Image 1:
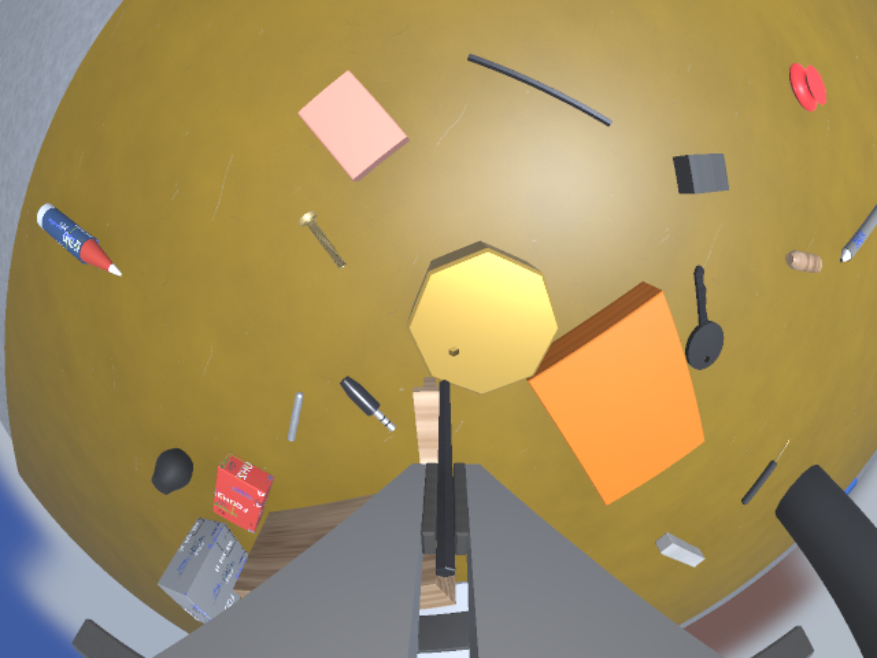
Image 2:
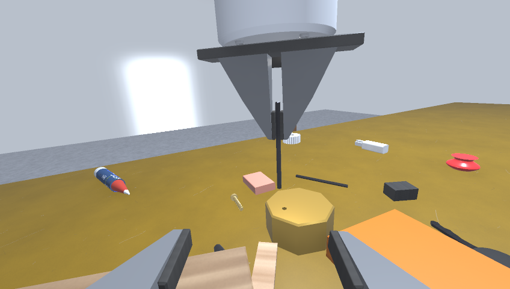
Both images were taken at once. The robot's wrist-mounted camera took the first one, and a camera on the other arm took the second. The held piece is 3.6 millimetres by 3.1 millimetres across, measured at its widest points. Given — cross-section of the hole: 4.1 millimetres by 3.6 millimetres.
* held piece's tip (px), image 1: (444, 384)
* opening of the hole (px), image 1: (453, 351)
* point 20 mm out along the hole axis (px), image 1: (455, 378)
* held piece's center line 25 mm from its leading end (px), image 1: (444, 434)
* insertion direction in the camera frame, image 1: [0.02, -0.34, 0.94]
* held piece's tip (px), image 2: (279, 188)
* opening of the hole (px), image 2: (284, 208)
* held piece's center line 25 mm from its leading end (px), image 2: (278, 156)
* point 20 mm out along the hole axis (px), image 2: (283, 185)
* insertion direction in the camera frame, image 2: [0.06, 0.96, 0.28]
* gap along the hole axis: 19 mm
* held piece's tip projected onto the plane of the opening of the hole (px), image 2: (279, 210)
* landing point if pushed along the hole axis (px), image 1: (444, 358)

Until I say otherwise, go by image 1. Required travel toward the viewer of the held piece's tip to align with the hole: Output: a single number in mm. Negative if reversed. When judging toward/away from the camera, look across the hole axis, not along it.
3

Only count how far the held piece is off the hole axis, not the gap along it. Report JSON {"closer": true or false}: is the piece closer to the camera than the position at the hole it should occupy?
{"closer": false}

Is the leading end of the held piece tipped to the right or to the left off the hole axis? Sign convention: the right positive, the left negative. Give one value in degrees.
-0.3

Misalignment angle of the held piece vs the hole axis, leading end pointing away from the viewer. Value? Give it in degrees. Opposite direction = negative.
-0.4

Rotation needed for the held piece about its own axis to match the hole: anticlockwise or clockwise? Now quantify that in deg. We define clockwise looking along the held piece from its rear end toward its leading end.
Can't tell exactly from this view: somewhere between 5.0 degrees clockwise and 29.0 degrees anticlockwise. A closer look or another angle would help.

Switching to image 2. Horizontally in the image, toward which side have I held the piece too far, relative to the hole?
The left.
